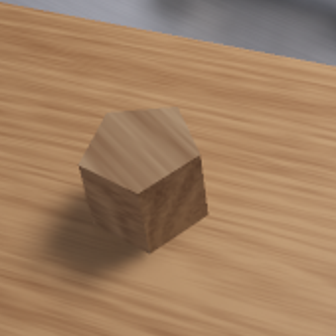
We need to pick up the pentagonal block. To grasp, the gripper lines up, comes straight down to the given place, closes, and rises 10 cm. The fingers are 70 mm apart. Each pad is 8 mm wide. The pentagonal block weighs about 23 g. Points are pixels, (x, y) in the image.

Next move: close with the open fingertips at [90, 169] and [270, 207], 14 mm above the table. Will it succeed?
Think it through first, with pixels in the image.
Way in: clear.
The fingers overlap it by 19 mm from their tips.
Width at the pads: 40 mm
Once gripped, the pads press on it head-on.
Weight: about 23 g
Center of mass: [146, 176], 2 mm horizontally from the middle of where it's gripped
The pads can hold that.
Answer: Yes
